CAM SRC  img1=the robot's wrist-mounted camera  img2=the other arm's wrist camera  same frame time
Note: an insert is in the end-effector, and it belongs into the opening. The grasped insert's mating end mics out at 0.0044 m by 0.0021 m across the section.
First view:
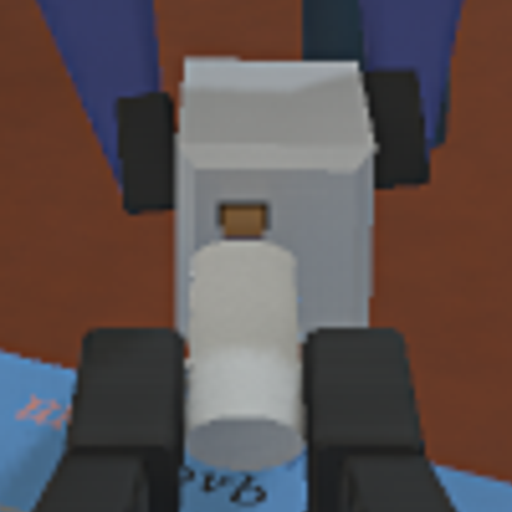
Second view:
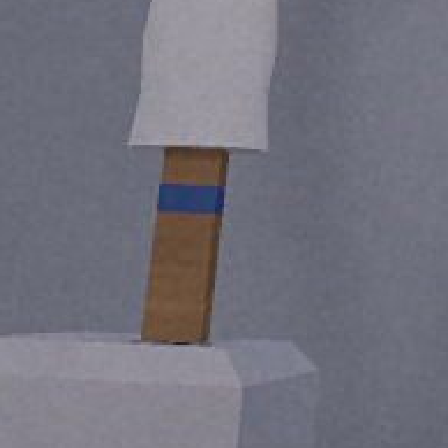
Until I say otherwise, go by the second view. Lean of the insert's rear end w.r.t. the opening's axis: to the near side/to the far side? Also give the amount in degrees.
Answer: 0°
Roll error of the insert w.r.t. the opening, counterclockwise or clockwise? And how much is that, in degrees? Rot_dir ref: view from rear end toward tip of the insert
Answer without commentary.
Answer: 0°
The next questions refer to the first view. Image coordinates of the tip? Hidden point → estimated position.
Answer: x=243, y=216
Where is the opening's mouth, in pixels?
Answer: x=242, y=215
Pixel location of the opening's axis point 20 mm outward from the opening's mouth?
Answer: x=242, y=289
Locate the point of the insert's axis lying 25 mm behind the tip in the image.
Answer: x=243, y=311
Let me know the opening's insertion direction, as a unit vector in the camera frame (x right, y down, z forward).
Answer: [0.00, -0.28, 0.96]
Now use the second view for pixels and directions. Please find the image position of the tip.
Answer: x=174, y=340
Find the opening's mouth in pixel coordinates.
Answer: x=175, y=343
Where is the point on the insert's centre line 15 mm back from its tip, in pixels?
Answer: x=200, y=127
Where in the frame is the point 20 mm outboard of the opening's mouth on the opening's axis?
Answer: x=208, y=64
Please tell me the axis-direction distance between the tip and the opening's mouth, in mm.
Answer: 0.2
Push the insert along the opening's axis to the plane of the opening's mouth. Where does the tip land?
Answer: x=174, y=343
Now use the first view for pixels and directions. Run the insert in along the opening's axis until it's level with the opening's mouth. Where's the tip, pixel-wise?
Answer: x=243, y=215
